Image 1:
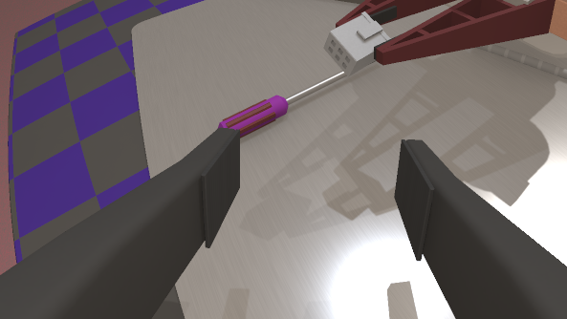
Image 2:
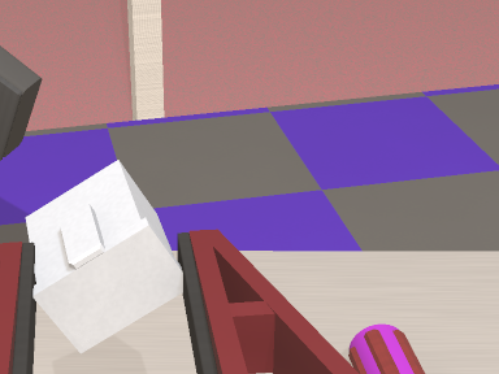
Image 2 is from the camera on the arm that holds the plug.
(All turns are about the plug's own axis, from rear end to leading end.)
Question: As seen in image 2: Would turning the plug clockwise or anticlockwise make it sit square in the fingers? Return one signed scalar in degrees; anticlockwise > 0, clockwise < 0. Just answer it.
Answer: -28.4
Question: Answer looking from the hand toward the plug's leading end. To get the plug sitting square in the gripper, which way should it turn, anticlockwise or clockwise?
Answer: Clockwise
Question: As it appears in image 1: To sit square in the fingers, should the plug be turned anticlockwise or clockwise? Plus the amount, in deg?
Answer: Anticlockwise, 28.4°
